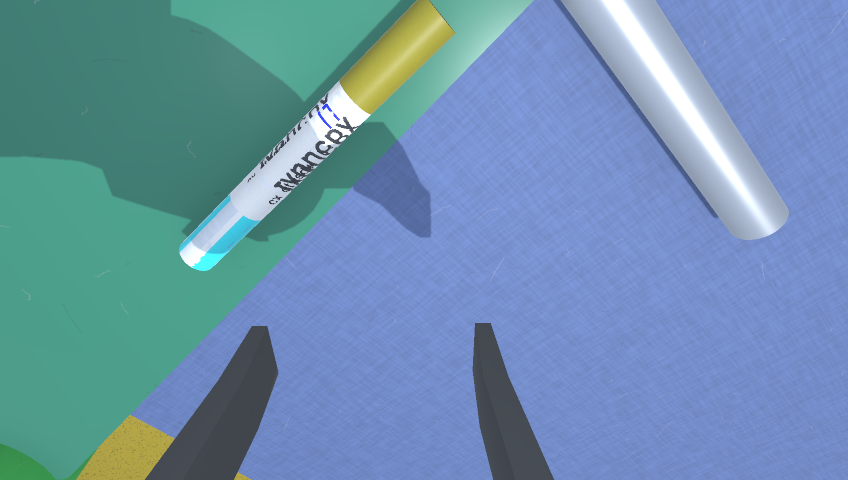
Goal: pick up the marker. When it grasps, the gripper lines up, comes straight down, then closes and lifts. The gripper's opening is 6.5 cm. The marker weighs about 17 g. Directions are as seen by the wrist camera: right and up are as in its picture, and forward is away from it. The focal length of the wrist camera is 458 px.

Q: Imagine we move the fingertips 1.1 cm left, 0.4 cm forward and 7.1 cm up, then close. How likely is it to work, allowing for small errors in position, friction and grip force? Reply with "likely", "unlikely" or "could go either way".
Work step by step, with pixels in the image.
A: Open fingertips: (244, 135) and (440, 132)
Their height above the table: 2.7 cm
Way in: clear.
Between the pads: nothing. They close 1.1 cm short of it.
Answer: unlikely

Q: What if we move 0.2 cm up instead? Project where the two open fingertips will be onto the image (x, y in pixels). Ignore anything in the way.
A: (273, 343) and (473, 340)

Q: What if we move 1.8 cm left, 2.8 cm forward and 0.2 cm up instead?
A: (250, 327) and (419, 324)

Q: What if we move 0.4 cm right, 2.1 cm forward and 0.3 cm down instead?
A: (303, 345) and (478, 342)

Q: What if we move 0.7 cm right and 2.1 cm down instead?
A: (294, 413) and (495, 411)
